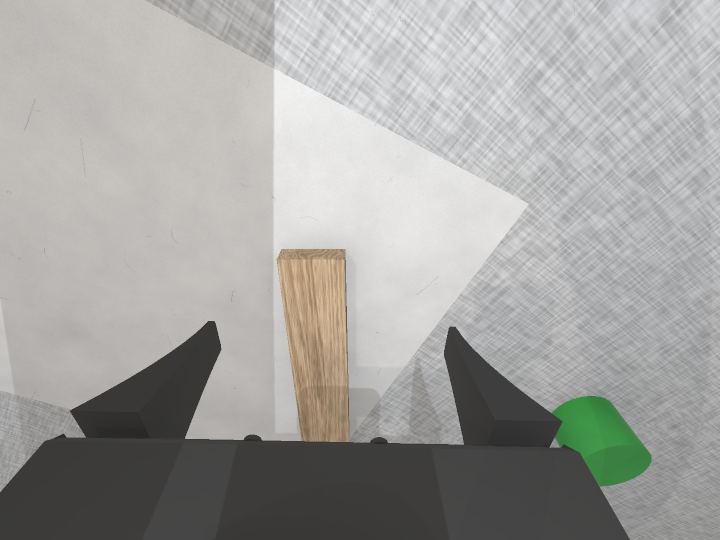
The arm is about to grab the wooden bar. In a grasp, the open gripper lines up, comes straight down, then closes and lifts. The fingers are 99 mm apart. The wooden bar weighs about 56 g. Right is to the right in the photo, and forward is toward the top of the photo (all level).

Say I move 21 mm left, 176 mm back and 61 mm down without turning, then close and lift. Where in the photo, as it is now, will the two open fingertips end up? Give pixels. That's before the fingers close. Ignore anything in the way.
(263, 445) and (380, 448)

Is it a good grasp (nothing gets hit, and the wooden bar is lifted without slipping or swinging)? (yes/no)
yes

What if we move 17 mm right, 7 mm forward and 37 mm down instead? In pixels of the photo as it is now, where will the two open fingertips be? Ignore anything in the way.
(275, 276) and (466, 281)
